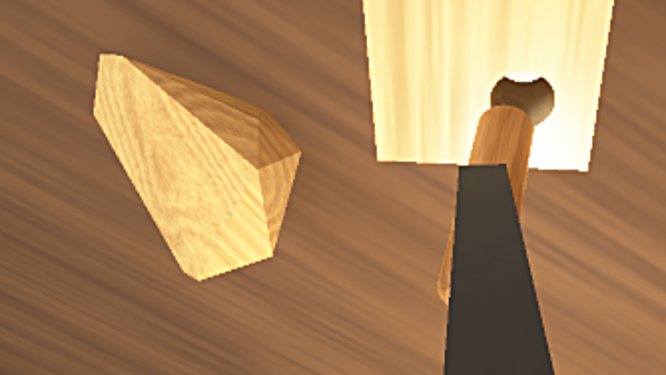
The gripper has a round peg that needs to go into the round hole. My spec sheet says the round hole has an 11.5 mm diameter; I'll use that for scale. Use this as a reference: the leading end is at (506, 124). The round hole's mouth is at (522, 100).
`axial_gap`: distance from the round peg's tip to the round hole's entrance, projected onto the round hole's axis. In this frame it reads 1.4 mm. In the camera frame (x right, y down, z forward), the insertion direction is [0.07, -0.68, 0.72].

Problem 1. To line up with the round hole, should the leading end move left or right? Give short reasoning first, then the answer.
Leading end at (506, 124), round hole at (522, 100)
Gap along the axis ≈ 1.4 mm
Pushed straight in, it lands at (506, 119)
Its miss has a component of 14.8 px left
Scale that way ≈ 5.67 px/mm
Offset = 14.8 / 5.67 = 2.6 mm
So: Right
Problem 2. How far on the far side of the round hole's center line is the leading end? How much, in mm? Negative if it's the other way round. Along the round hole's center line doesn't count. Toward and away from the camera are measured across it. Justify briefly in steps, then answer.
Leading end at (506, 124), round hole at (522, 100)
Gap along the axis ≈ 1.4 mm
Pushed straight in, it lands at (506, 119)
Its miss has a component of 19.6 px away from the camera
Scale that way ≈ 4.9 px/mm
Offset = 19.6 / 4.9 = 4.0 mm
So: 4.0
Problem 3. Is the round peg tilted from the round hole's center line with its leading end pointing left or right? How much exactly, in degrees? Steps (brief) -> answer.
Leading end at (506, 124)
10 mm back along its center line: (499, 160)
If it were straight, that would be at (504, 157)
The difference has a component of 5.5 px left
At about 5.96 px/mm, that's 5.5 / 5.96 = 0.9 mm
Its rear end leans asin(0.9 / 10) = 5° that way, so its leading end points right
So: 5° right
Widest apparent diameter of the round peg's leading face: 41 px
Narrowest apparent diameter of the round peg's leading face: 33 px
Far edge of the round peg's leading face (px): (506, 140)
